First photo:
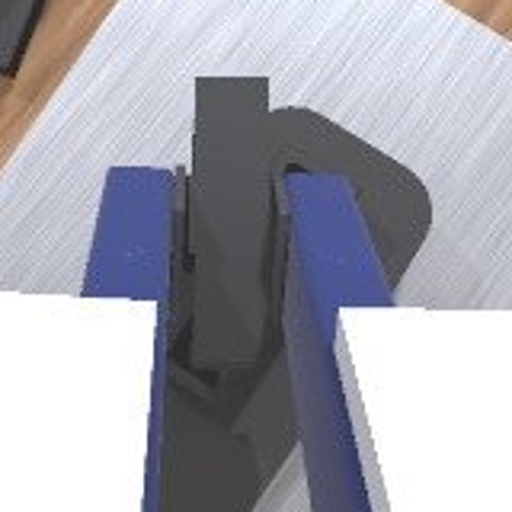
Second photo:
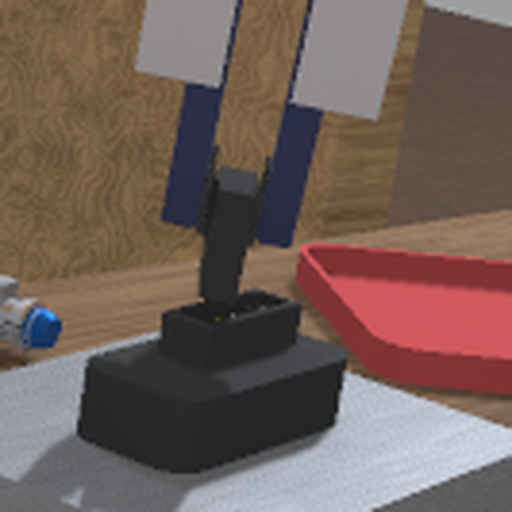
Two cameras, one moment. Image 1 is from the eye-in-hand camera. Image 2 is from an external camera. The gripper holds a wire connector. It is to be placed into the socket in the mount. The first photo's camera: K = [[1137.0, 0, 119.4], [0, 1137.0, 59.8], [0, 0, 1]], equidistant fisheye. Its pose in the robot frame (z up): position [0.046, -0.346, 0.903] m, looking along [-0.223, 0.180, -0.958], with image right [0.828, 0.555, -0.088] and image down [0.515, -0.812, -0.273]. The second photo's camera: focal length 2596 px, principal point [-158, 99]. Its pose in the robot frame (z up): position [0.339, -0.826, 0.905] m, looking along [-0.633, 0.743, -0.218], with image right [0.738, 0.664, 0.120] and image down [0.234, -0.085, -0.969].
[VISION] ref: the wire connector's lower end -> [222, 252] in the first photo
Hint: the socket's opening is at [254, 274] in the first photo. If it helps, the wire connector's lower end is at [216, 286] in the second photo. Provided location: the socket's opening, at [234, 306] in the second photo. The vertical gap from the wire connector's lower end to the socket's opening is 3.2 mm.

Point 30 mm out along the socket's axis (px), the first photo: [262, 251]
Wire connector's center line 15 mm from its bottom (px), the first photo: [228, 231]
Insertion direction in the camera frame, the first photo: [0.09, 0.27, 0.96]
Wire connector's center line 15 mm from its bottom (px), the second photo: [229, 224]
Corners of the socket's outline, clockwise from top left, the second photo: [175, 311], [257, 290], [291, 301], [209, 323]
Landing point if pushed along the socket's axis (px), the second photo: [214, 300]
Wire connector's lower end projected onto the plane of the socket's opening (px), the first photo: [222, 254]

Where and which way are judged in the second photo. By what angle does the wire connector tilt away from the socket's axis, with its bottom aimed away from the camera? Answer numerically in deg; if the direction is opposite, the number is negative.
-4

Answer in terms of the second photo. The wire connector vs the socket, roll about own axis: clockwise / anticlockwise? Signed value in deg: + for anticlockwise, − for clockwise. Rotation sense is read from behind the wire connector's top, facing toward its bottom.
33

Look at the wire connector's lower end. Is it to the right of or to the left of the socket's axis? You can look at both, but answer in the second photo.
Left

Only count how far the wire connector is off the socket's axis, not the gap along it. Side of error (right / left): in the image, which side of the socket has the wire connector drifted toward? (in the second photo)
Left

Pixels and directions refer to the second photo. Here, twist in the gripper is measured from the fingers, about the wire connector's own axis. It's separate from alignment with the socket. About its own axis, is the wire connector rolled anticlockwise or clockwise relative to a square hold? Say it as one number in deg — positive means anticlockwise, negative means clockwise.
2

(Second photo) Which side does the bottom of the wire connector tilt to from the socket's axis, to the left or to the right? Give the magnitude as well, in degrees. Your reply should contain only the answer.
3° left

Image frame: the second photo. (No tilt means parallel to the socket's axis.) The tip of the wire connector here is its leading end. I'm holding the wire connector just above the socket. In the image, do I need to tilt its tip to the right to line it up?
Yes

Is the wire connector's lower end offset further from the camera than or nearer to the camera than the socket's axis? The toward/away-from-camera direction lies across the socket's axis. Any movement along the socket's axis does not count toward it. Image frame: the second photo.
Further

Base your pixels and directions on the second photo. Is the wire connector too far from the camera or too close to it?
Too far from the camera, by 2.7 mm.

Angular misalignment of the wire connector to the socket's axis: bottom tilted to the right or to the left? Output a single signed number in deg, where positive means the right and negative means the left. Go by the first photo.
-3
